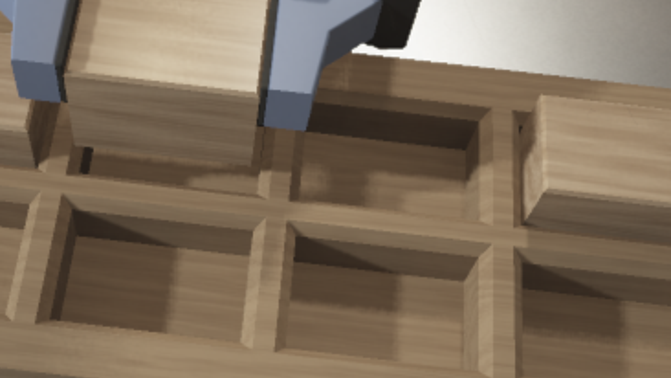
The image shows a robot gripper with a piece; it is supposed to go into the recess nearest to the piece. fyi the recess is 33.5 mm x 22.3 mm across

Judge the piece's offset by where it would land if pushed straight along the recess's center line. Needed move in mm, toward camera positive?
2.0 mm

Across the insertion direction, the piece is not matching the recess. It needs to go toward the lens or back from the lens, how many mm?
Toward the lens, 2.0 mm.

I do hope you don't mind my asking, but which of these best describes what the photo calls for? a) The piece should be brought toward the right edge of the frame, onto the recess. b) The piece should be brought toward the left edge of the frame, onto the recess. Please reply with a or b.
a
